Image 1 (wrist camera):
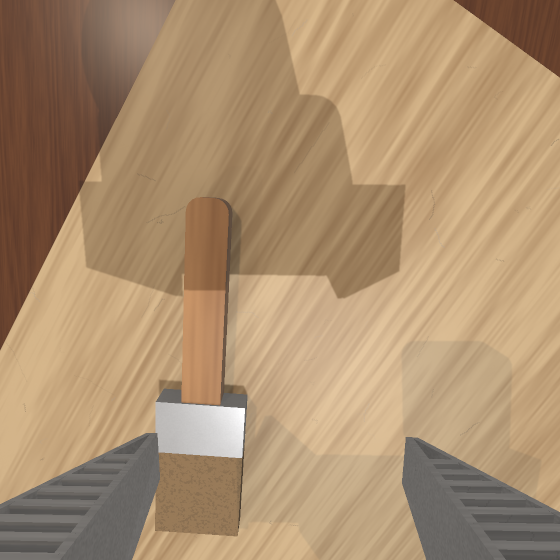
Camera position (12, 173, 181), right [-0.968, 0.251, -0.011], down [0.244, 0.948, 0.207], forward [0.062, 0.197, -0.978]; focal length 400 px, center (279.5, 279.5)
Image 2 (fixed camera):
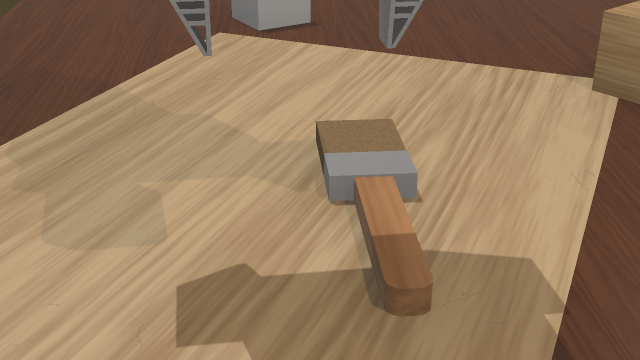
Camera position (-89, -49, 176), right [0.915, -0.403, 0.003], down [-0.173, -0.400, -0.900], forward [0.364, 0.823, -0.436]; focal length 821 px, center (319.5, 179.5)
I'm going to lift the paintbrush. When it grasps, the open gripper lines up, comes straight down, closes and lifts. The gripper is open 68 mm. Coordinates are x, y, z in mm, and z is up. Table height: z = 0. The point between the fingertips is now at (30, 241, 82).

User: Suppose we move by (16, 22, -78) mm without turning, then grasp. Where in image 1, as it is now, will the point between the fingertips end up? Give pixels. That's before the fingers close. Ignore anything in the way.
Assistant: (262, 401)

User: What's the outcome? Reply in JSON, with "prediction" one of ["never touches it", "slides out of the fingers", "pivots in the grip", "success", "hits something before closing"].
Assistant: {"prediction": "hits something before closing"}

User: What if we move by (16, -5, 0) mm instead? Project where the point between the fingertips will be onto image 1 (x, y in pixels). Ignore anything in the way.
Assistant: (220, 456)

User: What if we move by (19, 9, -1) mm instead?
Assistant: (225, 495)

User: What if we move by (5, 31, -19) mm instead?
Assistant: (290, 504)

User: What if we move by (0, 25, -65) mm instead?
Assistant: (296, 412)

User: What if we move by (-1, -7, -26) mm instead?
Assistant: (278, 390)

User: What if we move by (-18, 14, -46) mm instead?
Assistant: (334, 405)

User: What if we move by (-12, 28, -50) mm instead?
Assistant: (327, 432)
